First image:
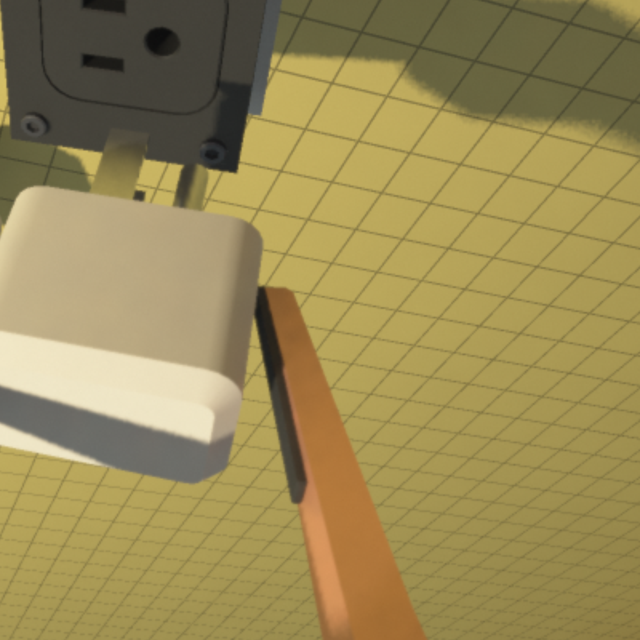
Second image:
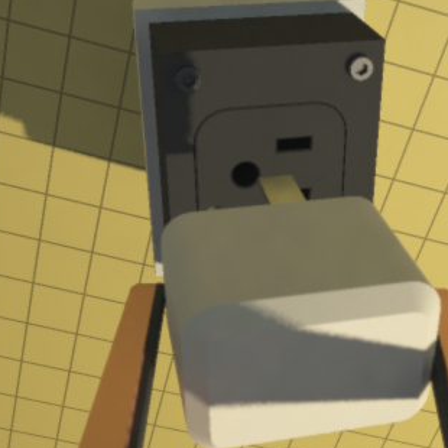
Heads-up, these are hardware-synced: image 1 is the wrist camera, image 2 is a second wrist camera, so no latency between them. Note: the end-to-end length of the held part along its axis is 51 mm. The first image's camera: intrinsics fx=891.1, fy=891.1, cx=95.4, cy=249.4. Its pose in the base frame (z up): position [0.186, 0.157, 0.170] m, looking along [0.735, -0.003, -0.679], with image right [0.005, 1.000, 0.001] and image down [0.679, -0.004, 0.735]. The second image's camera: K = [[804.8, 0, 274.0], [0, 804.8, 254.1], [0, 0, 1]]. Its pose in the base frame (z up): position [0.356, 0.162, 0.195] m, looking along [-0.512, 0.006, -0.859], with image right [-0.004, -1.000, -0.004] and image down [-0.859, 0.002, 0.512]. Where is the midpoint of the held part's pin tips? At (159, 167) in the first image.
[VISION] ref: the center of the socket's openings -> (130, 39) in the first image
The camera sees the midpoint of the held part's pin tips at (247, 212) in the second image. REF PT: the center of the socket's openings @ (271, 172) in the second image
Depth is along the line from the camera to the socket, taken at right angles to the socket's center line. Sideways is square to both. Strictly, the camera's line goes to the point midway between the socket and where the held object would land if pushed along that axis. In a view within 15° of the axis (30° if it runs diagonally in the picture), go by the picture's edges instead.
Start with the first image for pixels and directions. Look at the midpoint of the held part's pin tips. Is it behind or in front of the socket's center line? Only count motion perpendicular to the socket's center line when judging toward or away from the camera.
Behind
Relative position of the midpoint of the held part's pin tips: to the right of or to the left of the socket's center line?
Right
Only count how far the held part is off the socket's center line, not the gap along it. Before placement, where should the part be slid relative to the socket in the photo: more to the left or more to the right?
It should be slid more to the left.
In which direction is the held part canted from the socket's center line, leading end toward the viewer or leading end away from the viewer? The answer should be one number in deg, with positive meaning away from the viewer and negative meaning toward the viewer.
0
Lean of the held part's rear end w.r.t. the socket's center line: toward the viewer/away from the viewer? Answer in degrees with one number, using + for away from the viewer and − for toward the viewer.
0
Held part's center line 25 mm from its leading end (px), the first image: (130, 278)
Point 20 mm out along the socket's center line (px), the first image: (107, 105)
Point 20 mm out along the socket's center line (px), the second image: (292, 213)
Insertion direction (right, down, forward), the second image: [-0.22, -0.50, 0.84]
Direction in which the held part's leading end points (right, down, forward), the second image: [-0.22, -0.50, 0.84]
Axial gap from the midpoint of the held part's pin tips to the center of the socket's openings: 27.3 mm
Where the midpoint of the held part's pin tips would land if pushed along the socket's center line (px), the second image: (223, 154)
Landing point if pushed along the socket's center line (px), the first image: (185, 71)
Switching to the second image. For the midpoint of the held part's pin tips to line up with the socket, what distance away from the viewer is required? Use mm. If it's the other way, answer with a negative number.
+9.0
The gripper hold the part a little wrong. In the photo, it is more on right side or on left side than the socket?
Left side
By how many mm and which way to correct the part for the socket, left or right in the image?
7.8 mm right
